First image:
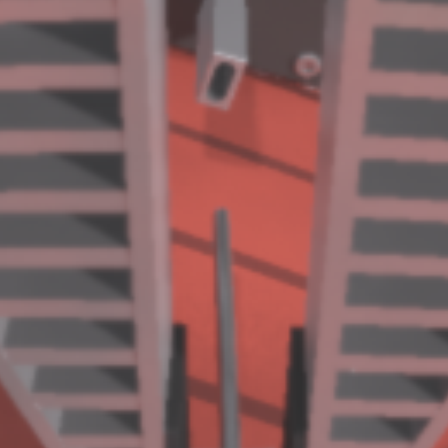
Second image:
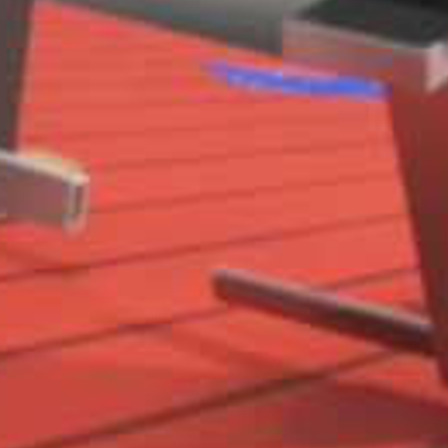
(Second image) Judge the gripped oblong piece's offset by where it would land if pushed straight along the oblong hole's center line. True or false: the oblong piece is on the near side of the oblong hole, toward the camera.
False
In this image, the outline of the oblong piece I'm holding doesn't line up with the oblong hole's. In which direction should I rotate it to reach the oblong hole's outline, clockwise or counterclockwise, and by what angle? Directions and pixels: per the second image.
Clockwise, 18°.
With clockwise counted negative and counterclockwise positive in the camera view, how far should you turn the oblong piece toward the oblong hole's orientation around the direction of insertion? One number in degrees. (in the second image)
-18°
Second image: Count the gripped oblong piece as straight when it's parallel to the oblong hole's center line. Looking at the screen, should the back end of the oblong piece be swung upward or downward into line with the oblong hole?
downward
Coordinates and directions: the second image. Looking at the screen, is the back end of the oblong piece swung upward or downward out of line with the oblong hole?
upward
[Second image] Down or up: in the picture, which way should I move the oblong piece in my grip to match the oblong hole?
up
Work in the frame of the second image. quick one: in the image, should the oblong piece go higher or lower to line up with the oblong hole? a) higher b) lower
a
